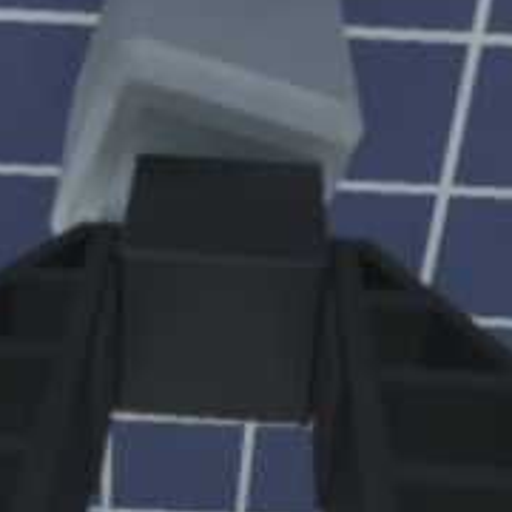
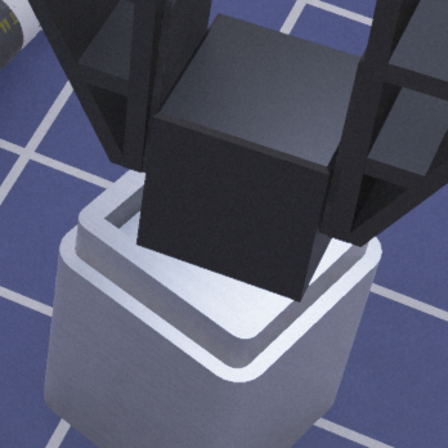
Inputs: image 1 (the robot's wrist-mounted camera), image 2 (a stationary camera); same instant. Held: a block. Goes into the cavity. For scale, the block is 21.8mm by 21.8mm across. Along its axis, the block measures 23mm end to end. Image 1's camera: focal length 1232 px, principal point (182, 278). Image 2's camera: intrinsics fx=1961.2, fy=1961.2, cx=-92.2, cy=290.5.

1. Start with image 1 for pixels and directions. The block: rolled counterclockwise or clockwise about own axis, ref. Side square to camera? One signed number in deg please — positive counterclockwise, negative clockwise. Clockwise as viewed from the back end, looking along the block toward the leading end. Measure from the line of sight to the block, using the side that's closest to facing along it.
0
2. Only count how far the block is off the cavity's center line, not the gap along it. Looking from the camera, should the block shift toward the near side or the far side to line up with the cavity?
Near side
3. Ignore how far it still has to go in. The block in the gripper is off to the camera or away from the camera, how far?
Away from the camera, 2 mm.
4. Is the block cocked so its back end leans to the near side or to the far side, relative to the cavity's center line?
near side
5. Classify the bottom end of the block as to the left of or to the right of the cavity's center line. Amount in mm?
right, 3 mm
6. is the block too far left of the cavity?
no
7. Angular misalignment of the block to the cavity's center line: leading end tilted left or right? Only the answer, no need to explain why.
right
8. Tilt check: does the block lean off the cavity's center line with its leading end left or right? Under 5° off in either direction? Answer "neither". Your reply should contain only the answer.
neither
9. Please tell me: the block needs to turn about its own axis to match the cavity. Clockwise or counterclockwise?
clockwise
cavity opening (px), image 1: (201, 207)
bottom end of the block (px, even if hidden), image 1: (224, 235)
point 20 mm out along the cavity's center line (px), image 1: (199, 310)
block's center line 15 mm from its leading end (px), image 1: (219, 303)
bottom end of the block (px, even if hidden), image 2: (246, 221)
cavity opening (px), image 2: (227, 217)
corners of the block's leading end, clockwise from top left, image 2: (199, 148), (348, 197), (296, 301), (141, 246)
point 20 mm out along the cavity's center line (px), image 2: (249, 114)
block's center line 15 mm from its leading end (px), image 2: (262, 135)
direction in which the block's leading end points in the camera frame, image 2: [-0.01, 0.68, 0.73]
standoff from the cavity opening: 3 mm
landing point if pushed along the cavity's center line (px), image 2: (243, 236)
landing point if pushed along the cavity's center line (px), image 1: (224, 221)
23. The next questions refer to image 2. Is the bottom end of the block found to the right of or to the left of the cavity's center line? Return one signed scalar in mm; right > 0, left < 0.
2
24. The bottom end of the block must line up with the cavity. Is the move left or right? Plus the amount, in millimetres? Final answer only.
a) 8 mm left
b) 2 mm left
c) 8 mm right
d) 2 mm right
b
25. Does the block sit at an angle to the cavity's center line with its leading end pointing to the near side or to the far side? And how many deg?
near side, 6°
